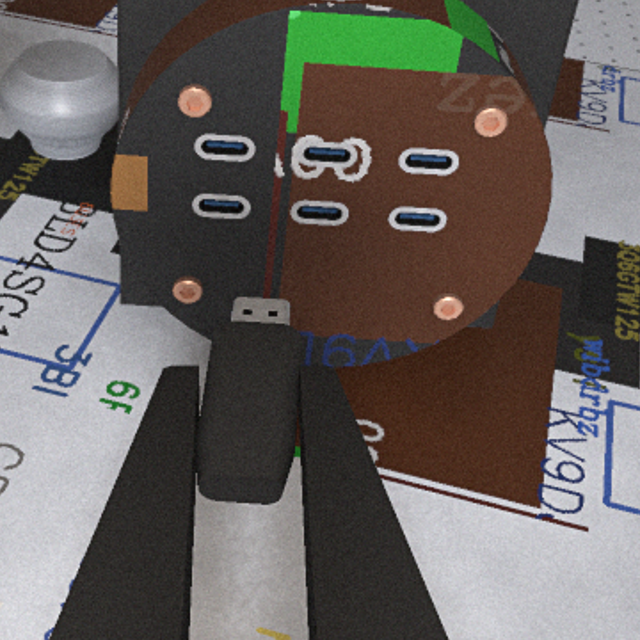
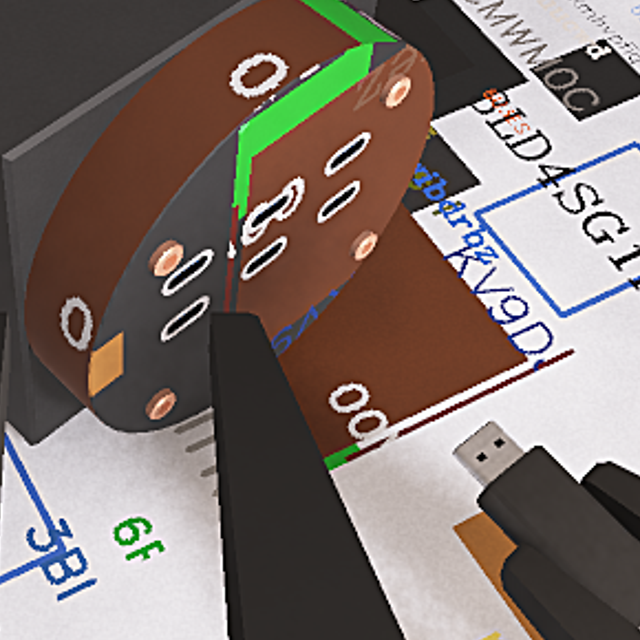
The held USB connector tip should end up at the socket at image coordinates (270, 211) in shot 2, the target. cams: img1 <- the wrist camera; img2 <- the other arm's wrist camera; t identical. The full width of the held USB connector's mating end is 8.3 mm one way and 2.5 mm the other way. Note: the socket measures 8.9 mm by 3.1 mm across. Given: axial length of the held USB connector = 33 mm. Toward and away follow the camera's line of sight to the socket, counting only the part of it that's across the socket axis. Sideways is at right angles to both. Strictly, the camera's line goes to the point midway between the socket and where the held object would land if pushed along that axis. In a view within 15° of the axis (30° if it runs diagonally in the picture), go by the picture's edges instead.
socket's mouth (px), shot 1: (327, 154)
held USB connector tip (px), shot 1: (262, 303)
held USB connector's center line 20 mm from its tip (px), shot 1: (249, 408)
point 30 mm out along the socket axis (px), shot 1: (332, 251)
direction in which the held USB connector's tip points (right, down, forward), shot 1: [0.09, -0.67, 0.73]
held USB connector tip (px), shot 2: (471, 436)
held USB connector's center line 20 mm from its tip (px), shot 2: (575, 542)
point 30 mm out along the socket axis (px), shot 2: (405, 321)
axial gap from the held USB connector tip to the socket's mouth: 52.0 mm
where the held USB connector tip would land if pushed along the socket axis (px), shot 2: (221, 225)
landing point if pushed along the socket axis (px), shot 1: (266, 121)
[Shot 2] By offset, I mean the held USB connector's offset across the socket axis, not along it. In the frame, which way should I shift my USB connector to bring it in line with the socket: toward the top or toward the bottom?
top
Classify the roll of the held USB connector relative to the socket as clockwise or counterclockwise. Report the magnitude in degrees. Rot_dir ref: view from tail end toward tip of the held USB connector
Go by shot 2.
4° counterclockwise
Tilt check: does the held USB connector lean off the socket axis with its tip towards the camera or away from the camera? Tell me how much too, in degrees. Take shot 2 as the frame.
2° towards
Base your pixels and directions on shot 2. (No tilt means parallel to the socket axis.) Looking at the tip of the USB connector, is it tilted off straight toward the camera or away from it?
Toward
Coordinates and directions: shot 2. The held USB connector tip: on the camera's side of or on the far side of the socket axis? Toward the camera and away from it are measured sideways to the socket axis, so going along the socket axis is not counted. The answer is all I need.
camera's side
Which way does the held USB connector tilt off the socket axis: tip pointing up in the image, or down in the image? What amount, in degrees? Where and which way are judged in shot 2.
5° up
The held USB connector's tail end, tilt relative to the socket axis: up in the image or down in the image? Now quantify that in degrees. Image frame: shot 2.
5° down
